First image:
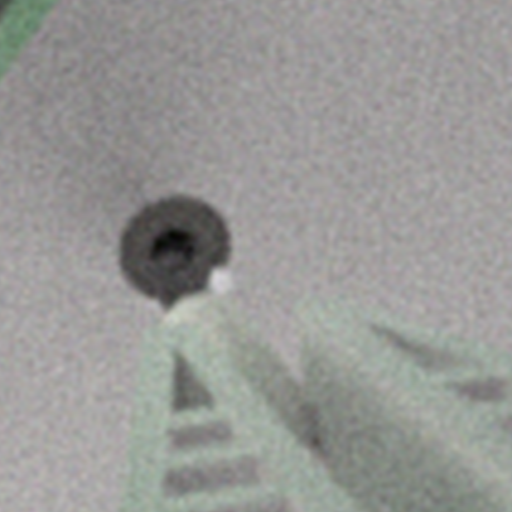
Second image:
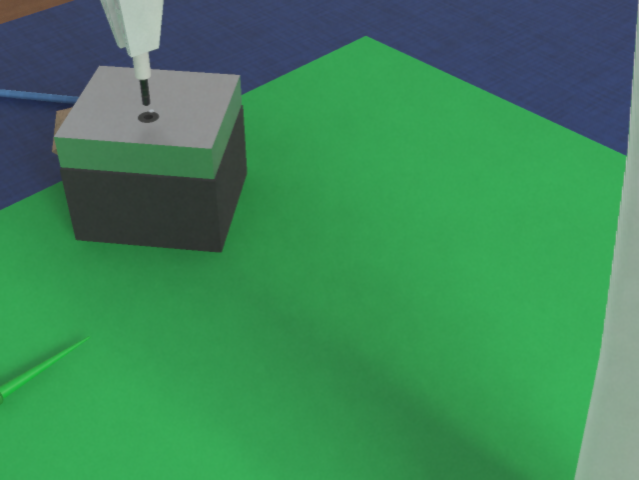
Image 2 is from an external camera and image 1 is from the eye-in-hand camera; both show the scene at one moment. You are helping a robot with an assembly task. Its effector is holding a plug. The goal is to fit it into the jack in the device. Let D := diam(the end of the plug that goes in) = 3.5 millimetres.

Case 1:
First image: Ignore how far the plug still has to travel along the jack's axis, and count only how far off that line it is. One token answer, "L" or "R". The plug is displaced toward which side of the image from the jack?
L

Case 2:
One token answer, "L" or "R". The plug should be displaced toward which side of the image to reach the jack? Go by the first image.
R
